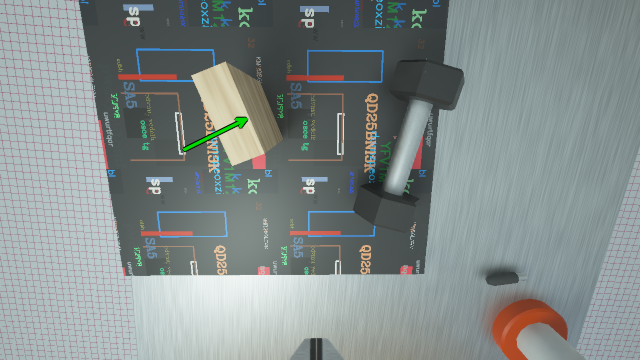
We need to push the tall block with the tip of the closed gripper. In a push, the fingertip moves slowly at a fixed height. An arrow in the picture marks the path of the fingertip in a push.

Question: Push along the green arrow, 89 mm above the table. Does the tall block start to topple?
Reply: Yes
